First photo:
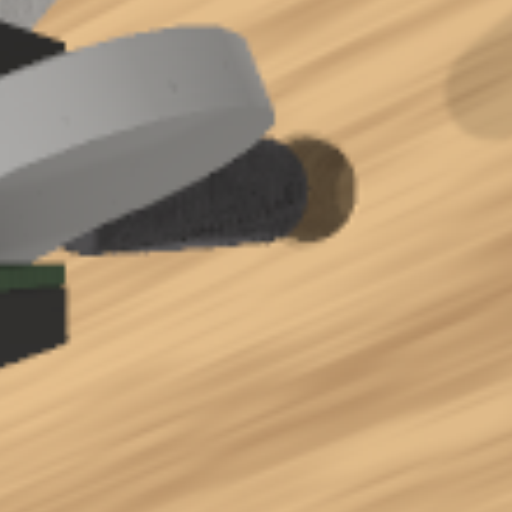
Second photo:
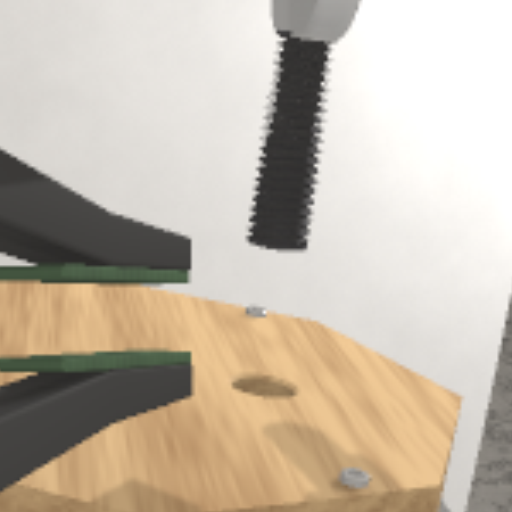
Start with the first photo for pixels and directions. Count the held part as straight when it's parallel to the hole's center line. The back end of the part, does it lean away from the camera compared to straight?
Yes
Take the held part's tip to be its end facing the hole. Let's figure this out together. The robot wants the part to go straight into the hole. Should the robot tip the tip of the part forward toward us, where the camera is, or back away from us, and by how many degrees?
Back away from us, 2 degrees.
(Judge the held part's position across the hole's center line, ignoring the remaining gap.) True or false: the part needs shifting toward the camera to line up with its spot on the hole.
False
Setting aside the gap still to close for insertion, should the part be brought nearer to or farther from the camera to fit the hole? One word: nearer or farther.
farther
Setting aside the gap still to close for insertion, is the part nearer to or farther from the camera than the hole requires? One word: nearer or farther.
nearer
